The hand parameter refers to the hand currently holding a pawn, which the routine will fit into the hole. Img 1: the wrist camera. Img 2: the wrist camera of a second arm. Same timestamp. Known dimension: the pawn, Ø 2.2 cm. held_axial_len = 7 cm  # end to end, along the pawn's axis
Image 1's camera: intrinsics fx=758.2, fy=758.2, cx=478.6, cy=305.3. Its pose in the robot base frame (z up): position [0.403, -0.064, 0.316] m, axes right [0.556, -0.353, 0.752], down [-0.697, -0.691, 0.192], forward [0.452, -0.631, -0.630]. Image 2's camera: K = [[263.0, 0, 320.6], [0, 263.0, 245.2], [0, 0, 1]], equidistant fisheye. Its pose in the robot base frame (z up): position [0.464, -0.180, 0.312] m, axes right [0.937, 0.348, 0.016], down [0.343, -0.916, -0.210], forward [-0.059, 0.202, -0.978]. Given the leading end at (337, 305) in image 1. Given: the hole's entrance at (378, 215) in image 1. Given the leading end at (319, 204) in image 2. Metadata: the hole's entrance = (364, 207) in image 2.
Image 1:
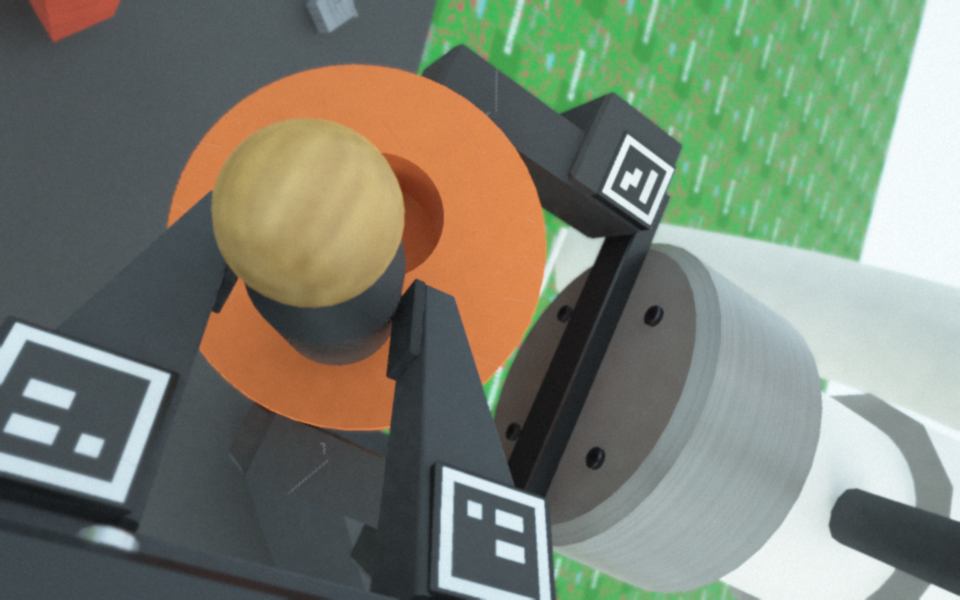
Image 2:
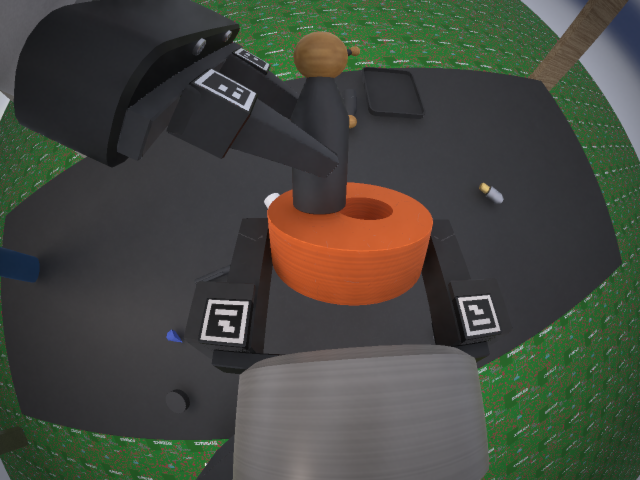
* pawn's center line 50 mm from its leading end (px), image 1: (317, 237)
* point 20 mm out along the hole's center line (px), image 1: (379, 180)
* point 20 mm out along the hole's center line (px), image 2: (367, 162)
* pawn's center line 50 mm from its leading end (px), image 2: (320, 81)
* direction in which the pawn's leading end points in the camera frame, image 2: [-0.01, 0.86, 0.52]
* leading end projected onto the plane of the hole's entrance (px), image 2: (319, 207)
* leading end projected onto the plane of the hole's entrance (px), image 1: (338, 307)

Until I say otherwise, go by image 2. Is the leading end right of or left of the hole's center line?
left

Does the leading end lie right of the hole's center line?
no

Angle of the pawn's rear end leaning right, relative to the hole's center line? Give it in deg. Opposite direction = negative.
0.0

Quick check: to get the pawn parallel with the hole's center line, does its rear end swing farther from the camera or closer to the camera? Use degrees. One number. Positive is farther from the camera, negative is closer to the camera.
0.0

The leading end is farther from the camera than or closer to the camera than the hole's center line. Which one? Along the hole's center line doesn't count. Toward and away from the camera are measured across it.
closer
